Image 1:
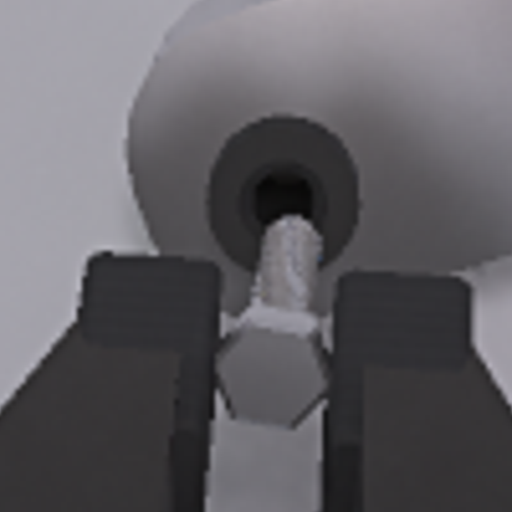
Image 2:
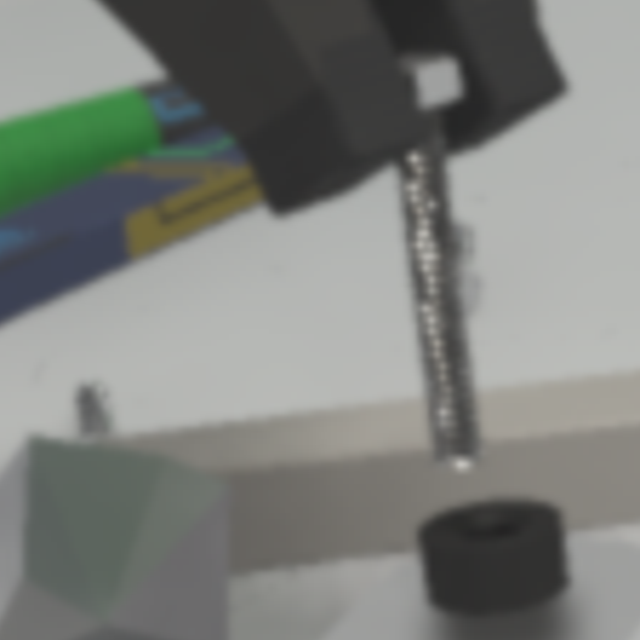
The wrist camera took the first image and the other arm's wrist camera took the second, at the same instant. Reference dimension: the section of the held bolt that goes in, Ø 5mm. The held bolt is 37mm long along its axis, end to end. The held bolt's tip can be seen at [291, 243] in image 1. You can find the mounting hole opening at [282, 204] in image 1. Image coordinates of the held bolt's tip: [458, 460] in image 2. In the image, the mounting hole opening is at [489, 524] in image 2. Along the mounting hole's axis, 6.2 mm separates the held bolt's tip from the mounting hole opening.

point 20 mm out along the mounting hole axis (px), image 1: [278, 257]
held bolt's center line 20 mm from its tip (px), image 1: [281, 309]
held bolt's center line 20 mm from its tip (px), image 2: [431, 246]
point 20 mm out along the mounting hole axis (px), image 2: [463, 314]
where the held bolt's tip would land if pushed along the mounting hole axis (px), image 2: [466, 524]
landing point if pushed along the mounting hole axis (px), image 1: [292, 227]

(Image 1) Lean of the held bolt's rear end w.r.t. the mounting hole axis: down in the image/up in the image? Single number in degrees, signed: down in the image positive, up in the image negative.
1.4

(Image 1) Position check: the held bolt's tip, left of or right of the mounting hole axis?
right

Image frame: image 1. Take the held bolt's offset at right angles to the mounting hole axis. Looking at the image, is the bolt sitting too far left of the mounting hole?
No

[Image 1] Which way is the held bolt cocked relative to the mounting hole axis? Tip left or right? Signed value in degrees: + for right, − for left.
1.5

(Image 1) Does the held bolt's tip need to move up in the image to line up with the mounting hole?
yes

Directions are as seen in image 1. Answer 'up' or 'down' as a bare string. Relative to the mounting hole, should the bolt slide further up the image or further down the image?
up
